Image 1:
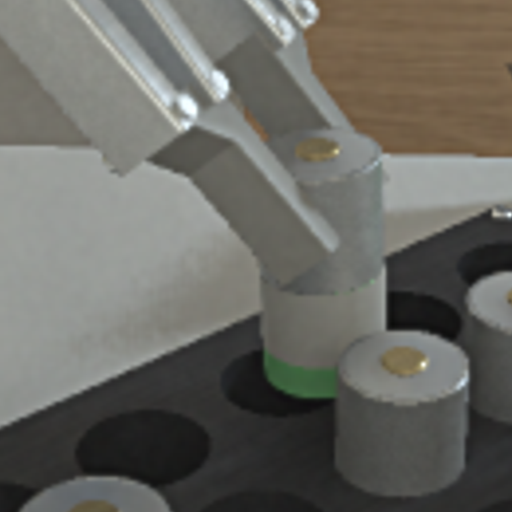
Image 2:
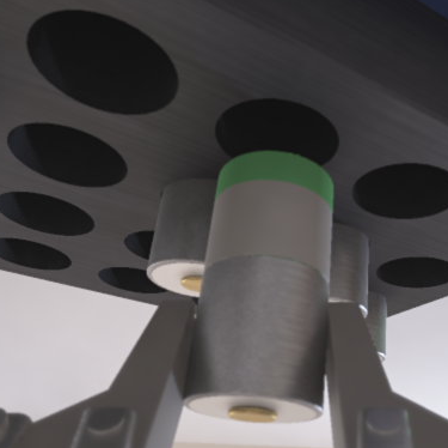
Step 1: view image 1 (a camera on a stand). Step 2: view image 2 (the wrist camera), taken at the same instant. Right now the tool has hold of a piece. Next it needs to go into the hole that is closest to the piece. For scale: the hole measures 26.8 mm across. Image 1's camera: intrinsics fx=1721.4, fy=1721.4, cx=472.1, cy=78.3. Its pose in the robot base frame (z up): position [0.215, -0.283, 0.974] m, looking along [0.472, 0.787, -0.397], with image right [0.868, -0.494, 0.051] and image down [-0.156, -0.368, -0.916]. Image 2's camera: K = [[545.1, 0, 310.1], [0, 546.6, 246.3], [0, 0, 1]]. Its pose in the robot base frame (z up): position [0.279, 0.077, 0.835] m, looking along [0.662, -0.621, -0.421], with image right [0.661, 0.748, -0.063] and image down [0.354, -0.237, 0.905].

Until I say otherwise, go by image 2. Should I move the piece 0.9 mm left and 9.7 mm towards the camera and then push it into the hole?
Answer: Not yet. Tilt the piece's tail end 3.3° away from the camera, pivoting on its tip. Then make that move, and push it straight in.
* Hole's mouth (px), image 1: (282, 380)
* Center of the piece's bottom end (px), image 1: (326, 366)
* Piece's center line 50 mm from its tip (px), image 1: (317, 152)
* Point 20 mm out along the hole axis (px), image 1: (283, 300)
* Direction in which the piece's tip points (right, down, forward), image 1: [0.00, 0.92, 0.38]
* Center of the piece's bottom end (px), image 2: (276, 185)
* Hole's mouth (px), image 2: (277, 140)
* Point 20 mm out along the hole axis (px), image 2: (268, 222)
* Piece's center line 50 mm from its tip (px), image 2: (253, 411)
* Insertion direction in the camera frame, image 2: [0.06, -0.90, 0.42]
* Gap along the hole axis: 5.5 mm
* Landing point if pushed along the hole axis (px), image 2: (278, 165)
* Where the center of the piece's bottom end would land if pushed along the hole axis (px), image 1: (325, 388)
